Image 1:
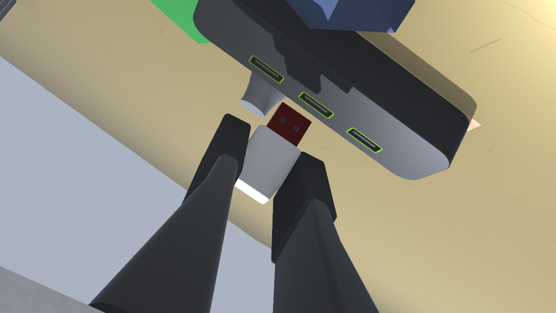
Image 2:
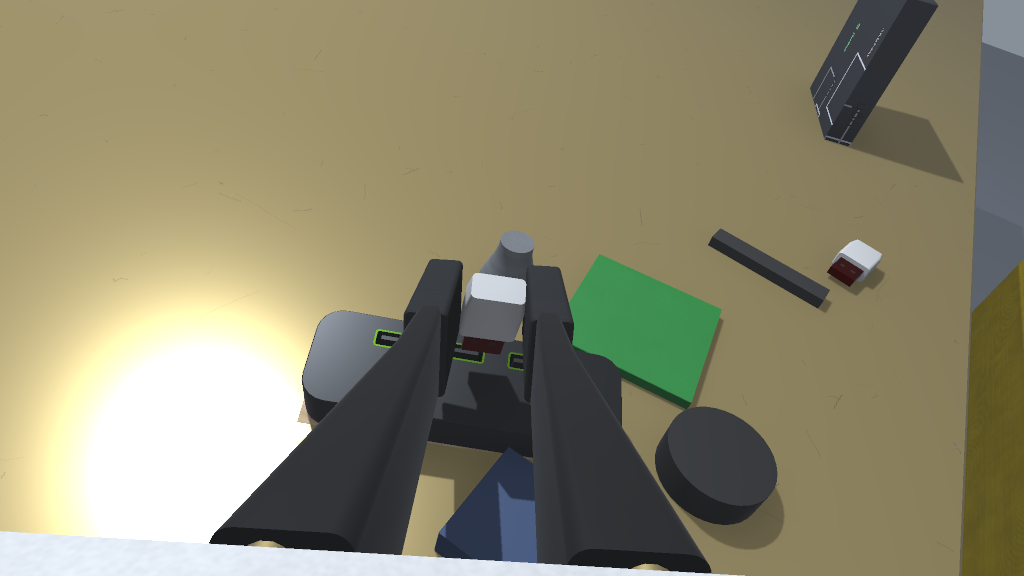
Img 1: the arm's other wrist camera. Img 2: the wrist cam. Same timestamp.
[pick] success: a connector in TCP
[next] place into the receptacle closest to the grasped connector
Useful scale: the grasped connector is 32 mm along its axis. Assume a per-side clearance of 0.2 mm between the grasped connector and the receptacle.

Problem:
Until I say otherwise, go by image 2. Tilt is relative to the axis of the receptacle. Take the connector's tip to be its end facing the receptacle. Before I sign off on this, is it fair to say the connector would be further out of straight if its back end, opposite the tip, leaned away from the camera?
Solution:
No
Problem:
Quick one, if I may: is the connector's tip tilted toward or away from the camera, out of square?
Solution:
Away
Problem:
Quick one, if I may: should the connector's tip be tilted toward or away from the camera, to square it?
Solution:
Toward
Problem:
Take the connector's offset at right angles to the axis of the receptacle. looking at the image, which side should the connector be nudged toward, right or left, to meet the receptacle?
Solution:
left
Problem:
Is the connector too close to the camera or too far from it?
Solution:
Too close
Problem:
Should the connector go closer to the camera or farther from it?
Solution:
Farther
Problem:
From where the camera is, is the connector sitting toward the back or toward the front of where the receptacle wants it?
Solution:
front
